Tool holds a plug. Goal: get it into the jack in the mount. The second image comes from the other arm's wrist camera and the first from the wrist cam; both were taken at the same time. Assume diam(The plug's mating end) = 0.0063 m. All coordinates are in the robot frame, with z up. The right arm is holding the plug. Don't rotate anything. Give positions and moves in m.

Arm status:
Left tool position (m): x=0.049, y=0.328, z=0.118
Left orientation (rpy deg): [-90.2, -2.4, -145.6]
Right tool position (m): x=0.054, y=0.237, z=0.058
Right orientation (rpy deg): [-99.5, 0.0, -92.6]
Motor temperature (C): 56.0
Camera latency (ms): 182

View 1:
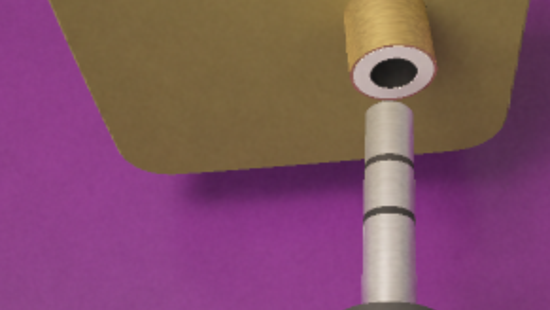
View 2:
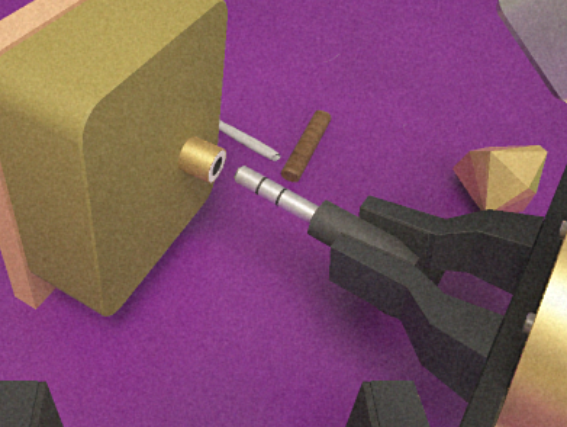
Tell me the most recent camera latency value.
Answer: 182 ms
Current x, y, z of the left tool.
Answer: x=0.049, y=0.328, z=0.118
